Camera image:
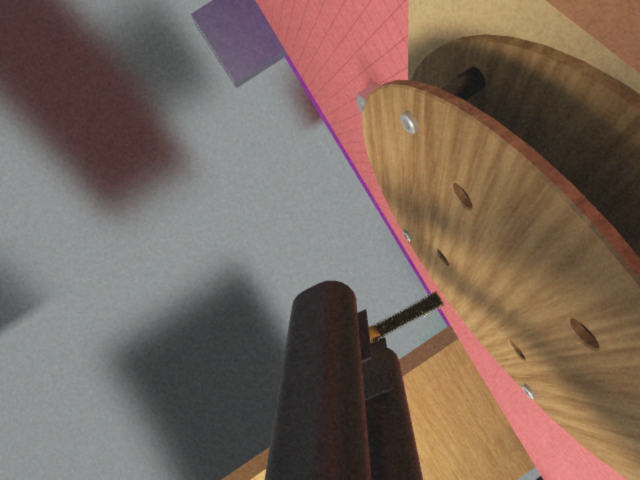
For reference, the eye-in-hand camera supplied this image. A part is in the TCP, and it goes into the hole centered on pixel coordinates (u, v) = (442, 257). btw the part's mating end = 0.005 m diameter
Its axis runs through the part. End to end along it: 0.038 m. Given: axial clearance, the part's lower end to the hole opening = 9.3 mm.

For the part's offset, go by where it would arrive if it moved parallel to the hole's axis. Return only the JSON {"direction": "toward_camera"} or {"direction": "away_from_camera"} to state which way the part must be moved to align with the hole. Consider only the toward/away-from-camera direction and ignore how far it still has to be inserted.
{"direction": "away_from_camera"}

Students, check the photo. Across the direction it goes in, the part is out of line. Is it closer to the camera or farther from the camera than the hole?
Closer

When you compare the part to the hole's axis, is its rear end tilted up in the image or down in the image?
up

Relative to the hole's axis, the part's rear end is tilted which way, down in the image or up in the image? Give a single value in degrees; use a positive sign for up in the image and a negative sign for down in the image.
6
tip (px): x=439, y=298
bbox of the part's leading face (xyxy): [435, 290, 444, 305]
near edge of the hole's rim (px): x=443, y=255
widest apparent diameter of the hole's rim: 20 px
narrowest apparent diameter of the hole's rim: 5 px
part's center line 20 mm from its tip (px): x=376, y=331
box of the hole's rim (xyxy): [435, 248, 448, 265]
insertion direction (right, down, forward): [0.83, -0.55, 0.02]
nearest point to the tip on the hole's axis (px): x=416, y=274
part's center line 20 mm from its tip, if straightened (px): x=380, y=338
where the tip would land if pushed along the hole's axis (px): x=467, y=279
